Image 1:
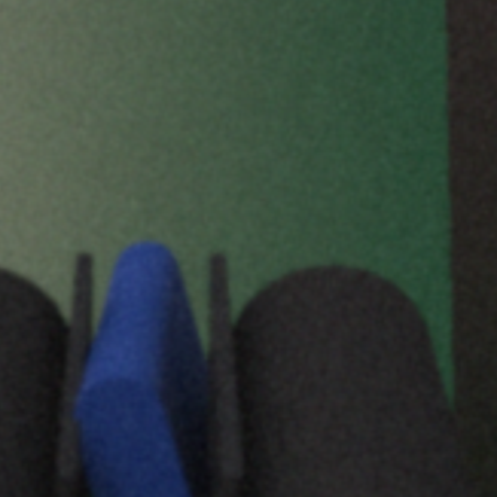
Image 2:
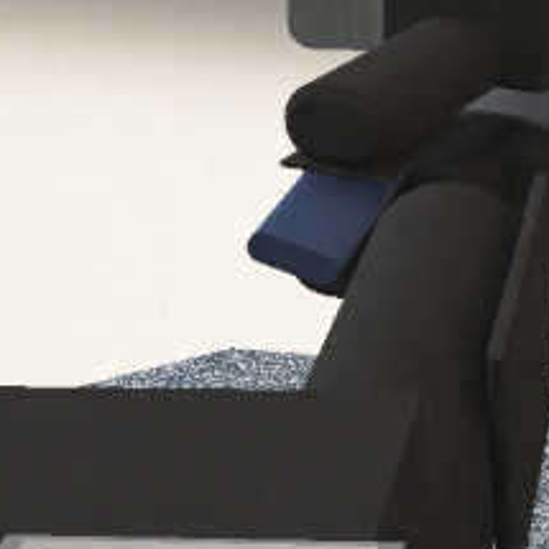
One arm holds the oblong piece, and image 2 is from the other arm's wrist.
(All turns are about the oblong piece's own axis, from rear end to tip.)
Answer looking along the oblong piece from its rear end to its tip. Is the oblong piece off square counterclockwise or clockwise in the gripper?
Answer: Counterclockwise
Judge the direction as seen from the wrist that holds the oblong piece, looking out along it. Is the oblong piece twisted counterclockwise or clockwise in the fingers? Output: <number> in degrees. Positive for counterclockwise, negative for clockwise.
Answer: 16
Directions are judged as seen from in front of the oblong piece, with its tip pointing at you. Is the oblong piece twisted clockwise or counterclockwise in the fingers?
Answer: Clockwise
